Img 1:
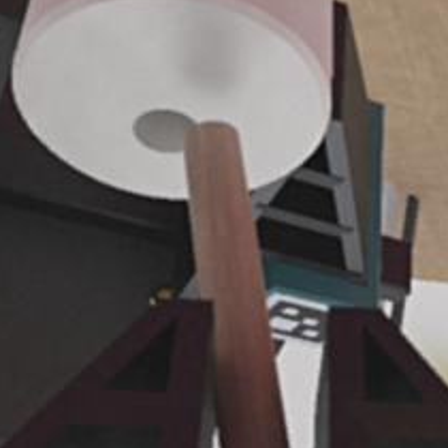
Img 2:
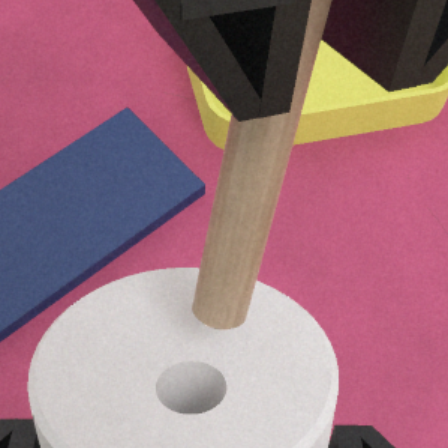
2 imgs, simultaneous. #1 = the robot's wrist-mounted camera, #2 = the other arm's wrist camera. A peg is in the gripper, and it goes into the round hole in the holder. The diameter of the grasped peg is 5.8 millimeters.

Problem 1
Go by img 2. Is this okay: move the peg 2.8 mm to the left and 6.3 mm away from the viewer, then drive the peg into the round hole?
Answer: No. That move goes the wrong way. Swing the peg's rear end 10° to the left and 4° toward the viewer, pivoting on its tip. Shift the peg 2.8 mm to the left and 6.3 mm toward the viewer. Then push it straight in.
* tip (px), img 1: (210, 134)
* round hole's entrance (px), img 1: (167, 131)
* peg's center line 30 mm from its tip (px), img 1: (249, 408)
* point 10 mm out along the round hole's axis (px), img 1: (156, 208)
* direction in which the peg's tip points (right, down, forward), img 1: [-0.17, -0.77, 0.62]
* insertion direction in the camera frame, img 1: [0.02, -0.77, 0.63]
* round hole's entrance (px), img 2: (191, 386)
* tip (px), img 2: (218, 316)
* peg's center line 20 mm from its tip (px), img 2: (259, 139)
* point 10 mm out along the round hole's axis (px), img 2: (189, 314)
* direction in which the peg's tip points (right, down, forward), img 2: [-0.18, 0.76, 0.62]
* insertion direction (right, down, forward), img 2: [-0.01, 0.72, 0.70]
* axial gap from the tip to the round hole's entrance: 4.0 mm
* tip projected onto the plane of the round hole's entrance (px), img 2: (217, 343)
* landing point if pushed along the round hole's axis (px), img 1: (213, 104)
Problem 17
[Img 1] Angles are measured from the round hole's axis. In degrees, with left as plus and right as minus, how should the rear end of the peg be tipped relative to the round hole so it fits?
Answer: +11°
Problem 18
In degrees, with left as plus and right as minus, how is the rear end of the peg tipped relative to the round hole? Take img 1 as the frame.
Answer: -11°
